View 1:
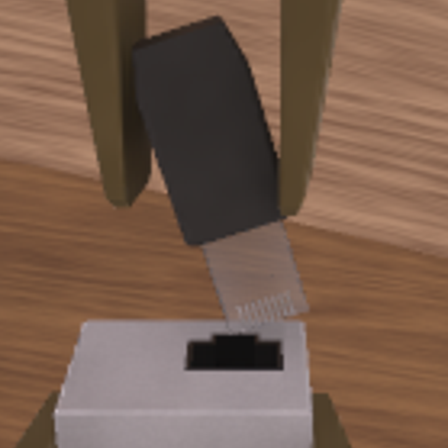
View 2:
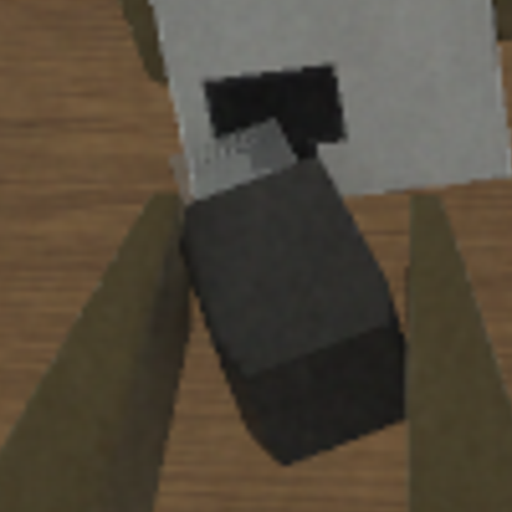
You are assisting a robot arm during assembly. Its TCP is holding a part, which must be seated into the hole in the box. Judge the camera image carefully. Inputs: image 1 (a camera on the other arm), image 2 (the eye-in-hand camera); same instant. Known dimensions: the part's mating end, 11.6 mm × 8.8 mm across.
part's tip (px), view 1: [267, 315]
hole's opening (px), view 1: [234, 354]
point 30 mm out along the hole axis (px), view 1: [232, 154]
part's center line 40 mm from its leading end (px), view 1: [182, 49]
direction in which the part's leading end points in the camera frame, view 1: [0.28, 0.86, 0.43]
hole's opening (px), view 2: [275, 110]
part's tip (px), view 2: [230, 163]
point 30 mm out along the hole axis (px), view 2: [250, 257]
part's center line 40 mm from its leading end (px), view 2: [326, 380]
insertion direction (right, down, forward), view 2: [0.00, -0.42, 0.91]
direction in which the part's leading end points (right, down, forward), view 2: [-0.29, -0.41, 0.87]
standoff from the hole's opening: 4.8 mm
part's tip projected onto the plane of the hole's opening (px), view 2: [235, 142]
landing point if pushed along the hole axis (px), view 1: [267, 345]
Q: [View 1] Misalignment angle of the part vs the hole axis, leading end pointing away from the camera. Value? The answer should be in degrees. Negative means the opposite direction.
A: -3
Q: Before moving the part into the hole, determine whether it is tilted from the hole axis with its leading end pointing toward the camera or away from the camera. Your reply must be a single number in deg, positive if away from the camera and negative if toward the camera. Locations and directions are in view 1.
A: -3
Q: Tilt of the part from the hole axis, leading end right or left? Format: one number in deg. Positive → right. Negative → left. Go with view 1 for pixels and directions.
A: 16
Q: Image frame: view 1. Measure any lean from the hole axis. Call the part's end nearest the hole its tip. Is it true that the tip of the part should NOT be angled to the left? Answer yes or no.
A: no
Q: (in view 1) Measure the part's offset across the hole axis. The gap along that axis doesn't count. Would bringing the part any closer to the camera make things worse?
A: No
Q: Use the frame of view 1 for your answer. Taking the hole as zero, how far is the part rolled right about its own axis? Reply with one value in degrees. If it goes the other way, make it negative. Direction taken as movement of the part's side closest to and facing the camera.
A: 7
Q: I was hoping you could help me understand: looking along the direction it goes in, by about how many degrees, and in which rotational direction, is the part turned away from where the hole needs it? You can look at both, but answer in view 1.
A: 7° counterclockwise
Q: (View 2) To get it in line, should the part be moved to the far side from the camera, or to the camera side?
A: To the camera side, 4.5 mm.
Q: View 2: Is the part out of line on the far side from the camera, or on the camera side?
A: On the far side from the camera, 4.5 mm.
